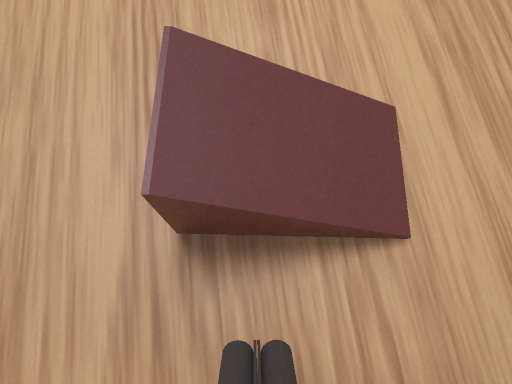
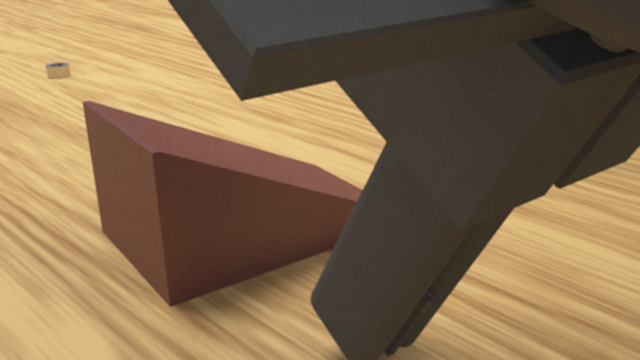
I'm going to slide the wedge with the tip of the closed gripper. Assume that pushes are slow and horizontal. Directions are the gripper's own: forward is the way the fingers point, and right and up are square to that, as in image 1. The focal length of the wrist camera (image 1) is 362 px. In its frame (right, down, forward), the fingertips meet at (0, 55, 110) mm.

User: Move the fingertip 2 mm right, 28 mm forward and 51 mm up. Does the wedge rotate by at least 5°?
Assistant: No.

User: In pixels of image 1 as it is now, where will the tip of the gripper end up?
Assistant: (259, 192)

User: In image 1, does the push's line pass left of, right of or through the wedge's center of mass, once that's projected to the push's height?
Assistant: Through it
